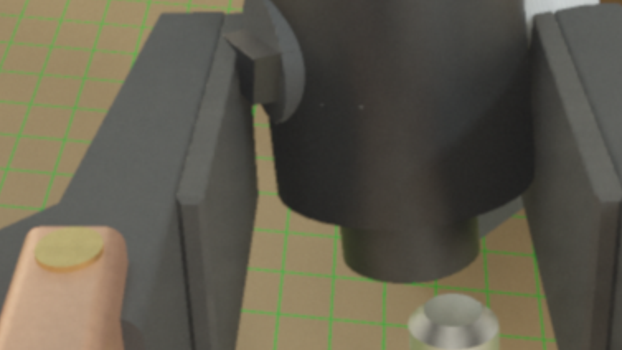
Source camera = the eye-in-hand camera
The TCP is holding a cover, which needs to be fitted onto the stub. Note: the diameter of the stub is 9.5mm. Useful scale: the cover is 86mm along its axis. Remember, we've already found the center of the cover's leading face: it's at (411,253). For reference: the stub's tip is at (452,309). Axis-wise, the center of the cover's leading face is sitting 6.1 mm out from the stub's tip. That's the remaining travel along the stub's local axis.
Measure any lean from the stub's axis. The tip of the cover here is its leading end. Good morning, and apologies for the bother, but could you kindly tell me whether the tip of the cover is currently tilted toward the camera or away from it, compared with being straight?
Toward
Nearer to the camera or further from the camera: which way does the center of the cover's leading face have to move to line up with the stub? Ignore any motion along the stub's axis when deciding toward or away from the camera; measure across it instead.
Nearer
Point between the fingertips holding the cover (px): (387,105)
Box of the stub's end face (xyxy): [423, 293, 482, 326]
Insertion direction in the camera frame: [0.08, 0.93, 0.35]
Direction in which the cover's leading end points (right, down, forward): [0.11, 0.96, 0.26]
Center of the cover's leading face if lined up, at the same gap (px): (451,259)
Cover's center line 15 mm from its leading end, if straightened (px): (405,123)
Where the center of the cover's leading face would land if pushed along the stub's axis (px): (413,302)
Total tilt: 6°
